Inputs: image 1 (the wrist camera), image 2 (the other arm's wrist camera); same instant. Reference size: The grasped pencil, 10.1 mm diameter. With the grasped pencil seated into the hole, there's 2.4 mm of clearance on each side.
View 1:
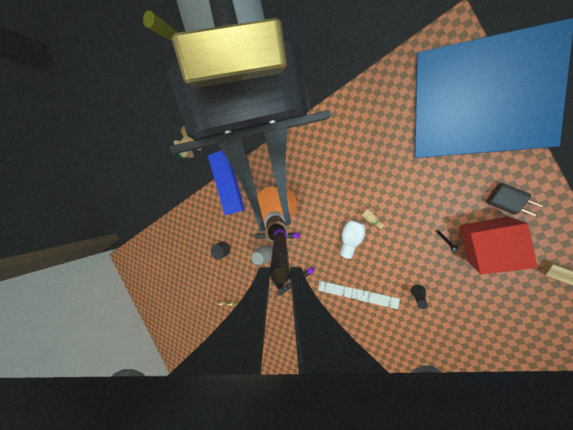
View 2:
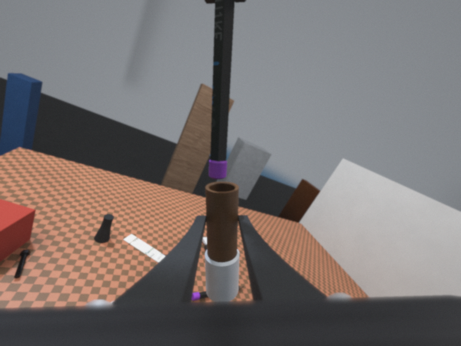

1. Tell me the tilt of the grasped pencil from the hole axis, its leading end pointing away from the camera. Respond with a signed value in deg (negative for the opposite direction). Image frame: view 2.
-0.5
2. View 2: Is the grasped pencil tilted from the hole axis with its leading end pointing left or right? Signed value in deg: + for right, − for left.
-2.7
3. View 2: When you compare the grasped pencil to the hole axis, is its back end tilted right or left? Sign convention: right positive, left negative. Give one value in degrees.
+2.7
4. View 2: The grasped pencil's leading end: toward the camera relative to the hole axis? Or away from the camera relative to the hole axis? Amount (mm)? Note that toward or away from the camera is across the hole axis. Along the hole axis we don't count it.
2 mm away
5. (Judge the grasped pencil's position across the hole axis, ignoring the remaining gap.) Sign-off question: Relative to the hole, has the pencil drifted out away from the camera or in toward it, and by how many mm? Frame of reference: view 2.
Out away from the camera, 2 mm
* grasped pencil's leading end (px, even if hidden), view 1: (280, 234)
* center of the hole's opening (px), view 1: (276, 232)
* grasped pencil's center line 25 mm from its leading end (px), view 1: (280, 242)
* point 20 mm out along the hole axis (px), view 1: (277, 237)
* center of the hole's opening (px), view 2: (222, 186)
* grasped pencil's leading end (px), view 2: (217, 177)
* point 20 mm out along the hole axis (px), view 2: (222, 152)
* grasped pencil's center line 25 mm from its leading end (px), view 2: (219, 133)
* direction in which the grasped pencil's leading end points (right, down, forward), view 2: [-0.06, 0.96, 0.28]
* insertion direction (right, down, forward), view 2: [-0.01, 0.96, 0.29]
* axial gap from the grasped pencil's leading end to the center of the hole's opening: 5 mm
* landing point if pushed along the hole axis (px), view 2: (217, 185)
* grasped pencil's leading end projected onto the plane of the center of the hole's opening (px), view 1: (280, 233)
